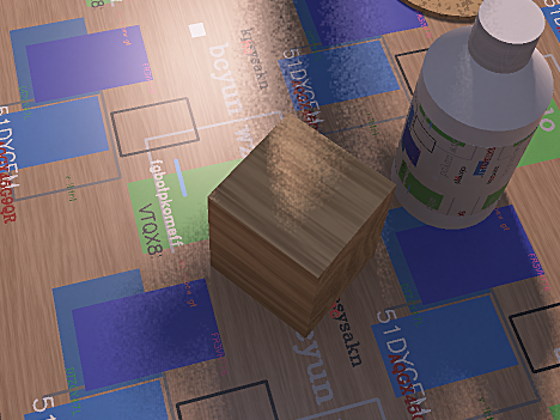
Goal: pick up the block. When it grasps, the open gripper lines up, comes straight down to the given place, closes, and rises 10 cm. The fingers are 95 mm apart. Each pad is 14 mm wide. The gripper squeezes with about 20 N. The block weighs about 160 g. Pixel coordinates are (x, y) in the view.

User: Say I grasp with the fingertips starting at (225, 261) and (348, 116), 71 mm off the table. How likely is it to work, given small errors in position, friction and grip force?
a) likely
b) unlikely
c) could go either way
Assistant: c
